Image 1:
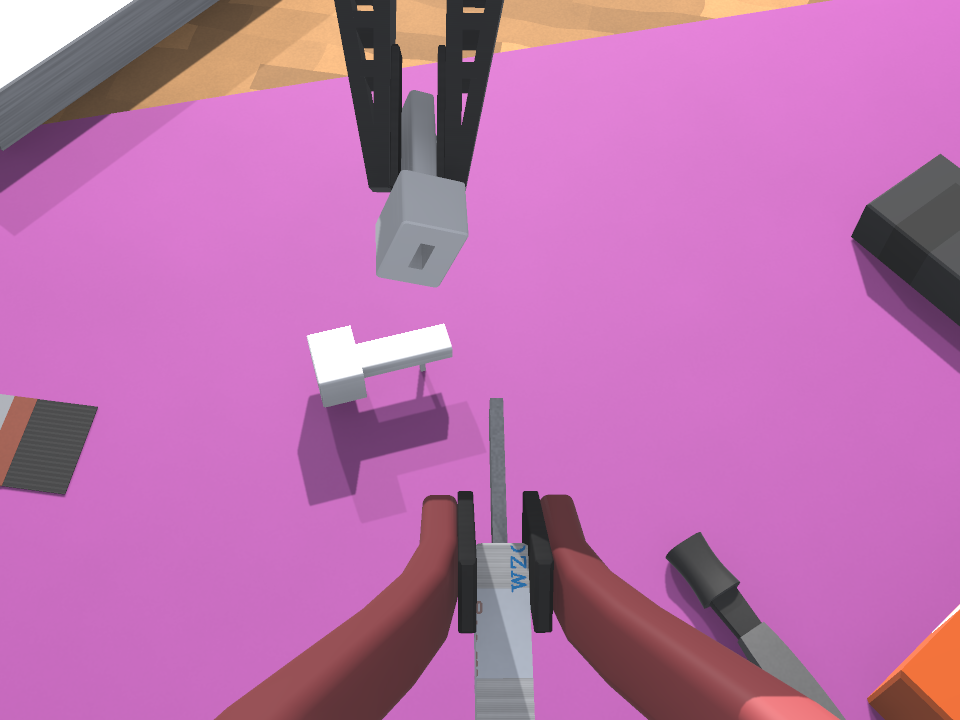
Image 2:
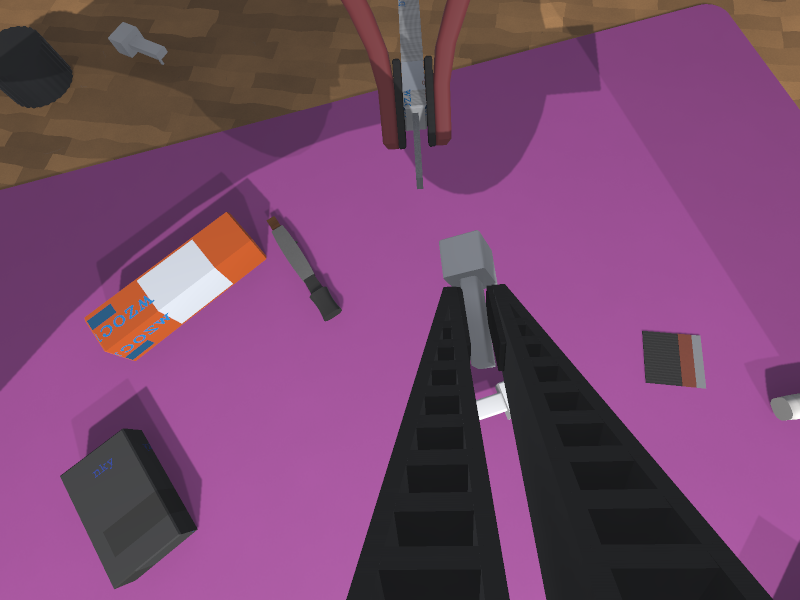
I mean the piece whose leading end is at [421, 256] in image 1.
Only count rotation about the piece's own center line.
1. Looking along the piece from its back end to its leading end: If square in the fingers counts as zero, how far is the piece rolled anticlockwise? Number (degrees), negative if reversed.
20.2
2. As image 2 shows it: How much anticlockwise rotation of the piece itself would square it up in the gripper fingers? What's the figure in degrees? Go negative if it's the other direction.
-20.2
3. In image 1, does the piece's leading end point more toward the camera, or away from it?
toward
